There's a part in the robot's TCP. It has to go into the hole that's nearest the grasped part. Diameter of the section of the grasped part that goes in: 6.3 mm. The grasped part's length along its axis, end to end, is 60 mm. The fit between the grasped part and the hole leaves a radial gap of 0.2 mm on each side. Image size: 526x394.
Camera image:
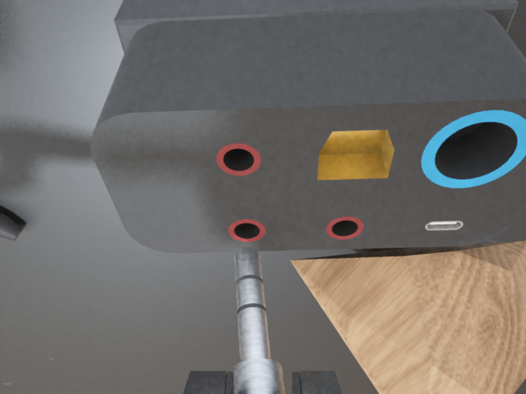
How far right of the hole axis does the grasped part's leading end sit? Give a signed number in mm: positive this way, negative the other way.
0.1

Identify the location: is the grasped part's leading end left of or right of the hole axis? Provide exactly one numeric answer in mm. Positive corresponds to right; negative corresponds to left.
0.1

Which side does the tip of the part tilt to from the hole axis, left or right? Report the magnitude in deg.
Left, 5 deg

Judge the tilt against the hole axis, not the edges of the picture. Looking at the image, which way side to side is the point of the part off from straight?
Left

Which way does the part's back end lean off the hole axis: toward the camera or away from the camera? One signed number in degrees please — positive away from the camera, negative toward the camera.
-3

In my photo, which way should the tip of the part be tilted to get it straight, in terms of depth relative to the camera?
Toward the camera

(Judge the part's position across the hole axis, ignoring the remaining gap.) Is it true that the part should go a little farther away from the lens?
No

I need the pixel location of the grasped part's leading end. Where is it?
[246, 252]

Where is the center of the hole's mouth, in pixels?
[246, 230]

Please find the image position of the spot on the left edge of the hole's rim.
[233, 230]

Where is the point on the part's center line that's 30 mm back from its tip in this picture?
[256, 369]

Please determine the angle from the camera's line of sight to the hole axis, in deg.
53 deg

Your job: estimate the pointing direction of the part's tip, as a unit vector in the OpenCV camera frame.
[-0.09, -0.71, 0.70]

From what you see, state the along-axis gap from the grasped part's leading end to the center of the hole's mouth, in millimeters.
5.9 mm

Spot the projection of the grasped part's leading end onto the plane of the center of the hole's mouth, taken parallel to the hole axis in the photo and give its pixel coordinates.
[247, 233]

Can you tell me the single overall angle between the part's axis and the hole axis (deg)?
6 deg
